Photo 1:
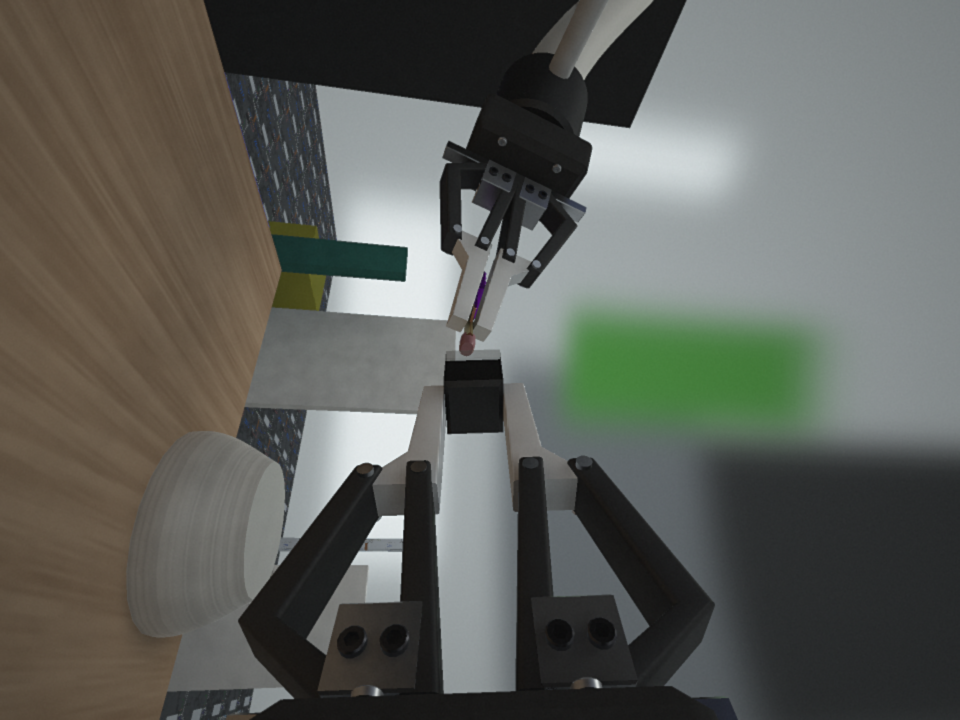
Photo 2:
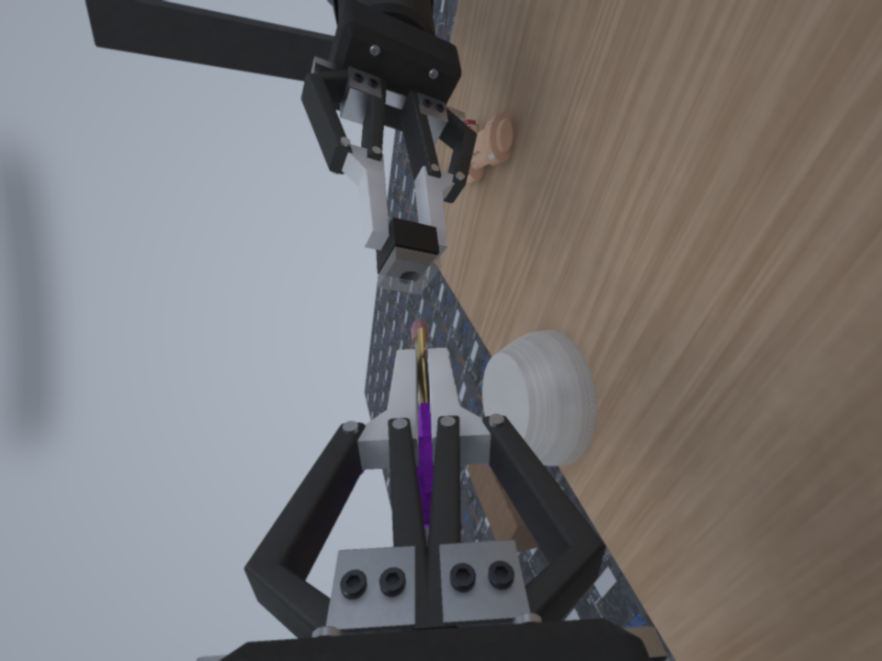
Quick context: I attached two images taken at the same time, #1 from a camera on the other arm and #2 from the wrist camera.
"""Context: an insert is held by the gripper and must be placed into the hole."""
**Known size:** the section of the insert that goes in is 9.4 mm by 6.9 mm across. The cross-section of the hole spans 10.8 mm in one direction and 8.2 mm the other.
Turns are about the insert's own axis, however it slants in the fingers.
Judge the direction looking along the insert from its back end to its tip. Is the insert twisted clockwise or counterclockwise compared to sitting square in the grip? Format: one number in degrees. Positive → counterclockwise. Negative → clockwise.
-9
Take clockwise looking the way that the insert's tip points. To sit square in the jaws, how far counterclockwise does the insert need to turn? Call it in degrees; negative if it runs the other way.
9
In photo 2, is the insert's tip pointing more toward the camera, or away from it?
away
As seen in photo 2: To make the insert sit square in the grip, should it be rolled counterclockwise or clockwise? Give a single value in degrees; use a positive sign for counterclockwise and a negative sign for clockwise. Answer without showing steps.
9
